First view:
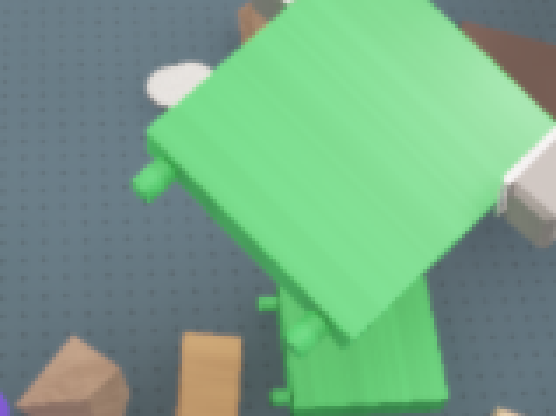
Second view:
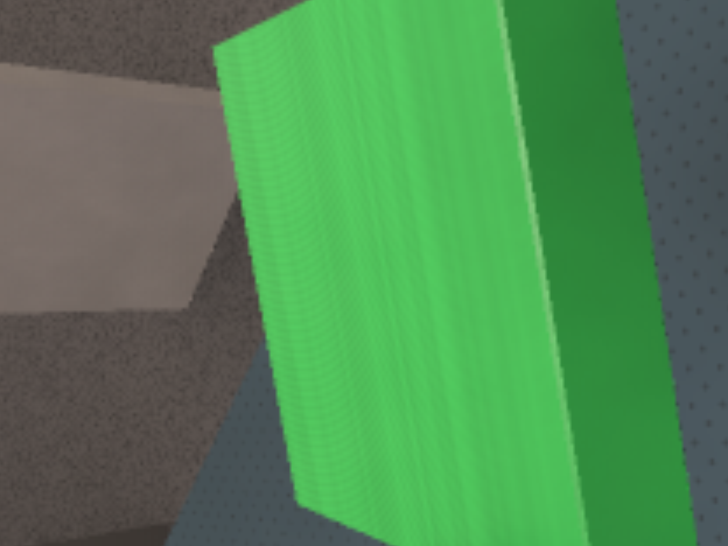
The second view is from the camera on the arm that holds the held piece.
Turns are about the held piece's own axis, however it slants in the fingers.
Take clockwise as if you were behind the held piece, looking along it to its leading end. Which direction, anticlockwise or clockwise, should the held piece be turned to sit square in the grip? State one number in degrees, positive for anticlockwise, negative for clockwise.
-11

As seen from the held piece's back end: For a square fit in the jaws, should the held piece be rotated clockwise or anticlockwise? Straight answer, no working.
clockwise
